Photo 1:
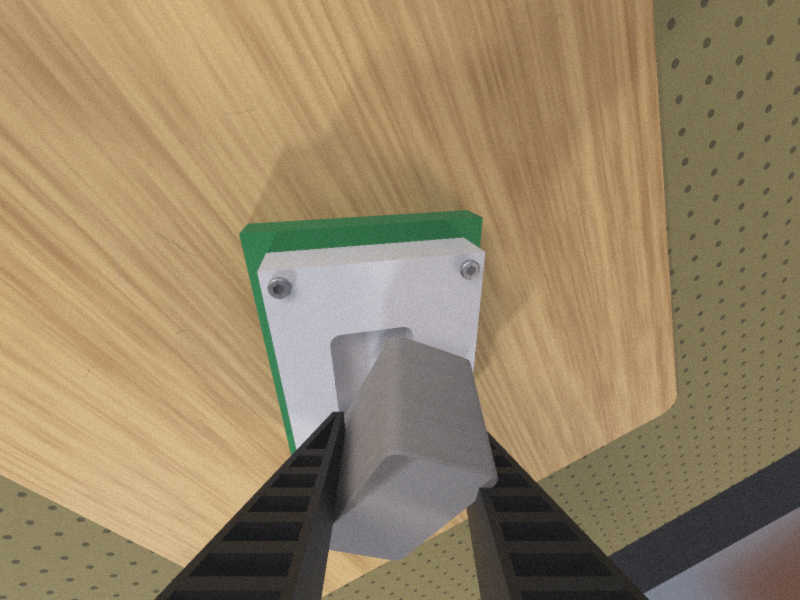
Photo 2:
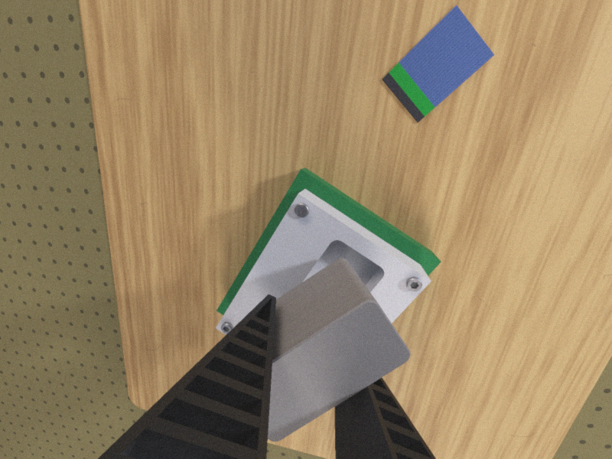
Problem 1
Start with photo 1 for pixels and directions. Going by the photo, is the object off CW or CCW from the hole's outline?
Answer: It's off 24° CW.
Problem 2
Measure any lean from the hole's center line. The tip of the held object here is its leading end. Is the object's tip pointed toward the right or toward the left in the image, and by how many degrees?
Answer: Toward the right, 14°
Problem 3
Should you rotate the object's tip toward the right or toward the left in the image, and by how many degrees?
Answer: Toward the left, 14°
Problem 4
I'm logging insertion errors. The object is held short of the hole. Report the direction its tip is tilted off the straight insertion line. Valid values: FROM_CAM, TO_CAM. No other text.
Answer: TO_CAM
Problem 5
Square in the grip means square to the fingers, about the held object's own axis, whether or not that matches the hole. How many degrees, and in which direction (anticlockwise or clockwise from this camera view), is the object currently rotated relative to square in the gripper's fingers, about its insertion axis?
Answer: 24°, clockwise
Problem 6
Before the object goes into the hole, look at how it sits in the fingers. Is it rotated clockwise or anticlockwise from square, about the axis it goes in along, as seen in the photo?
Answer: It's rotated clockwise from square.
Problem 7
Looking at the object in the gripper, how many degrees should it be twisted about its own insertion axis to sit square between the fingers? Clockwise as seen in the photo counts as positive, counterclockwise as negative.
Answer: -24°
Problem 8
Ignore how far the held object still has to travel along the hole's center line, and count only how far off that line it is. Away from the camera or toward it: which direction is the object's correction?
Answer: Away from the camera.
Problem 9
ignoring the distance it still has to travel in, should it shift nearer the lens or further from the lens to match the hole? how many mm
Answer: further from the lens, 4.6 mm
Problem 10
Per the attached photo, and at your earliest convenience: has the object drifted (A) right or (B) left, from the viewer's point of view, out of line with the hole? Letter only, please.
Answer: A
